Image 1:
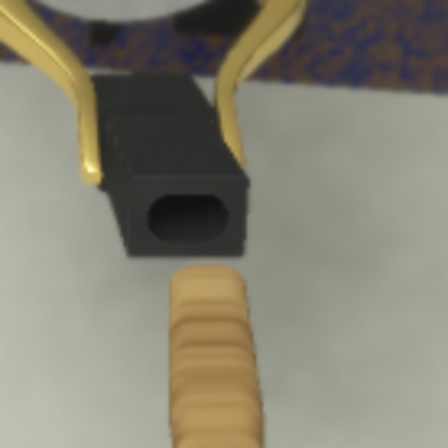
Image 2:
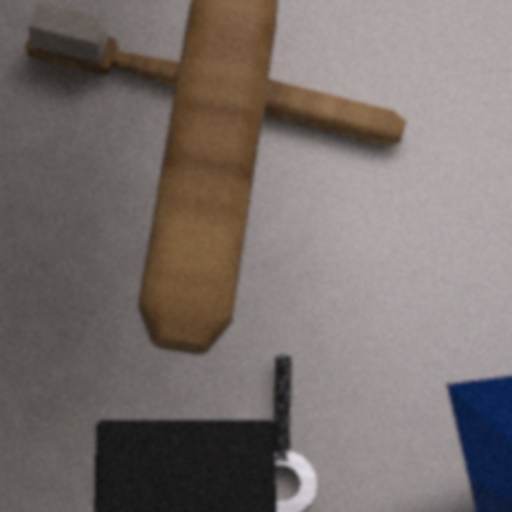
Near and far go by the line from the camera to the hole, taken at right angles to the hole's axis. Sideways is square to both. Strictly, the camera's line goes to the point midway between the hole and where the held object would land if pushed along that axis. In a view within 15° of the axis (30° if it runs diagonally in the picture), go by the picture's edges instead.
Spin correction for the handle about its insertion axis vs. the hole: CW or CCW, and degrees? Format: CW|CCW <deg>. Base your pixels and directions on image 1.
CW 5
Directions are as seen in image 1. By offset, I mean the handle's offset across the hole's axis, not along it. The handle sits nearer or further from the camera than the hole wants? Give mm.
Further, 5 mm.
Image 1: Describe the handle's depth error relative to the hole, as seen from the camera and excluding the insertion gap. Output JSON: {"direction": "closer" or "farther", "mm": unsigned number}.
{"direction": "farther", "mm": 5}
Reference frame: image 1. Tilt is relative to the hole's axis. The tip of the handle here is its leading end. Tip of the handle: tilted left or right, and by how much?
Right by 8°
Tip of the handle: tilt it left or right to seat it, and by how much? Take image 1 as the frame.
Left by 8°
